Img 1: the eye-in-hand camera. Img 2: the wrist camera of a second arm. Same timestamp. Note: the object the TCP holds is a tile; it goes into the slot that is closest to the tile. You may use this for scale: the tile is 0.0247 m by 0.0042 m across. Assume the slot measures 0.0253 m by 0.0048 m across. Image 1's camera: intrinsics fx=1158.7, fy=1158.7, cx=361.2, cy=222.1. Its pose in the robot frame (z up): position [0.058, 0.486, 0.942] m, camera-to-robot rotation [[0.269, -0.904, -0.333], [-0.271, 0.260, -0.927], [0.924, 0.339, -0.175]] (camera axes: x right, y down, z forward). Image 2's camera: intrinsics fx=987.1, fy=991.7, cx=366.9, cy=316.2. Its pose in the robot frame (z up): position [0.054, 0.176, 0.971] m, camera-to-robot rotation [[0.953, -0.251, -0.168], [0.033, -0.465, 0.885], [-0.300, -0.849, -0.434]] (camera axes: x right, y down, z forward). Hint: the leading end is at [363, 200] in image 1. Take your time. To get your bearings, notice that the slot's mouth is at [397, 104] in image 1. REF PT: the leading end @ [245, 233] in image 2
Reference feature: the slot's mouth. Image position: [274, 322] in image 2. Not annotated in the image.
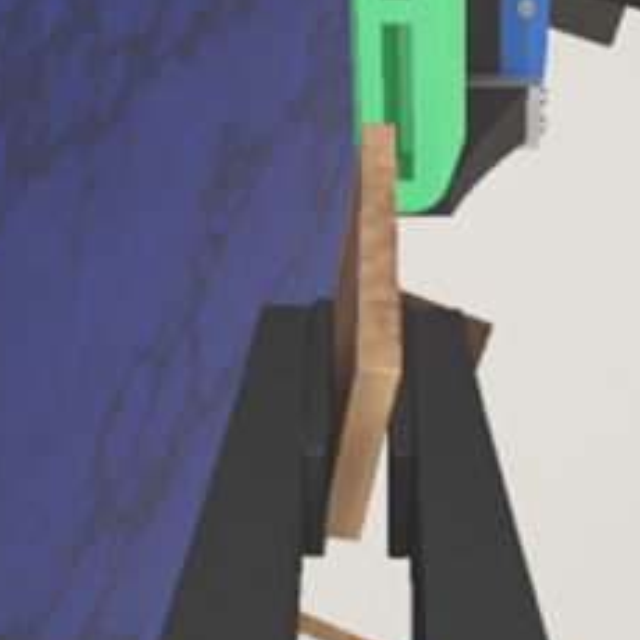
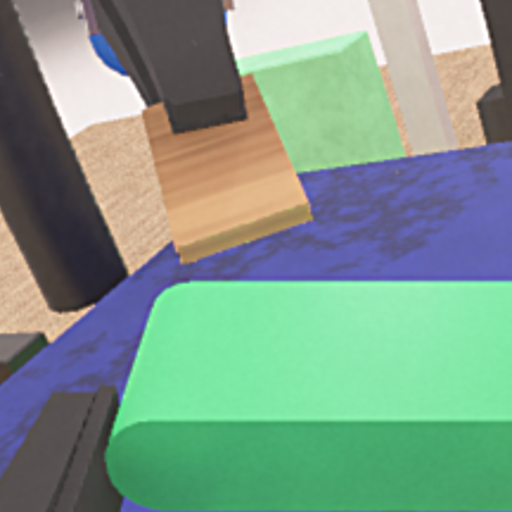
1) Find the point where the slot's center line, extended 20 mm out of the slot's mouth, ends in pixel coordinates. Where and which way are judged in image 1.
[377, 132]
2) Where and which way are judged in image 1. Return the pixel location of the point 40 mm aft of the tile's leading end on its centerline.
[359, 400]
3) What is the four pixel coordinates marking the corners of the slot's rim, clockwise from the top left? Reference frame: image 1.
[380, 24], [410, 24], [413, 181], [384, 180]
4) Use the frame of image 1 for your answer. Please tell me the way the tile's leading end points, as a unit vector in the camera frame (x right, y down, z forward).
[0.01, -0.56, 0.83]
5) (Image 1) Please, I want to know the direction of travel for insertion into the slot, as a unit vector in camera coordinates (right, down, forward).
[0.17, -0.30, 0.94]
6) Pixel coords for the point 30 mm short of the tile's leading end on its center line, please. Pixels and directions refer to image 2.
[215, 145]
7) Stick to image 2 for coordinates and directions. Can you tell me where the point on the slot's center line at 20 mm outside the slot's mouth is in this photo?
[283, 256]
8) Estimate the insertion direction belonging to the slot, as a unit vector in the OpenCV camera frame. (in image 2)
[0.00, 0.56, -0.83]
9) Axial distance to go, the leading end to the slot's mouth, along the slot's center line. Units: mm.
29.0 mm
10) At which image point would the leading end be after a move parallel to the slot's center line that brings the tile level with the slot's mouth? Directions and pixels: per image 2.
[225, 325]
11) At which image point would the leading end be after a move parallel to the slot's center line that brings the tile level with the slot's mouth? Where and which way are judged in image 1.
[393, 150]
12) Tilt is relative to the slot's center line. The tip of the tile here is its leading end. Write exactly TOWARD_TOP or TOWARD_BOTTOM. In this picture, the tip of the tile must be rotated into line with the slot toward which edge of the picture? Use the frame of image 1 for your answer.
TOWARD_BOTTOM
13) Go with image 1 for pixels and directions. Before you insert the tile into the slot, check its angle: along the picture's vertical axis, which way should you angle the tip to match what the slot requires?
Down
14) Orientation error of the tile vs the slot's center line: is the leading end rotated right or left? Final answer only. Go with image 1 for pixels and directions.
left
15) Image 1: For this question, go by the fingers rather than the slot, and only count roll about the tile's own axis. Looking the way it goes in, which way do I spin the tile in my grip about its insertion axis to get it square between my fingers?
Counterclockwise
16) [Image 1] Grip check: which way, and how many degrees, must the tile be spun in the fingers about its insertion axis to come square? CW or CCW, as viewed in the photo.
CCW 8°
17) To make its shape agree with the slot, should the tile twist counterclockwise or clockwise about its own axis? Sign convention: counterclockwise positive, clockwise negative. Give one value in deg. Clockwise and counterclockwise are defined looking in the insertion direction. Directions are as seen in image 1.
13
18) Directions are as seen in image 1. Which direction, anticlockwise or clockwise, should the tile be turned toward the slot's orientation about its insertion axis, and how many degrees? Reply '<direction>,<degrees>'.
anticlockwise,13
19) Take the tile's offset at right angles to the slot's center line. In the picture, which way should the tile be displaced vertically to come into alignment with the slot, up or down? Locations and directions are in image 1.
Up
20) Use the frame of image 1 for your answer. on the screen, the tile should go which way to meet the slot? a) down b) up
b
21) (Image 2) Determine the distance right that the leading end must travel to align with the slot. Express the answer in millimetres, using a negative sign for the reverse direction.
7.2
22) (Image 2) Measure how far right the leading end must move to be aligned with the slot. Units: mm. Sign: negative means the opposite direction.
7.2
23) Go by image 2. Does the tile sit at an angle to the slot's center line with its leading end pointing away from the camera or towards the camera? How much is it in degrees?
away, 5°
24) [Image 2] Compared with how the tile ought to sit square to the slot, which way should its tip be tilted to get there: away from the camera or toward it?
Toward it
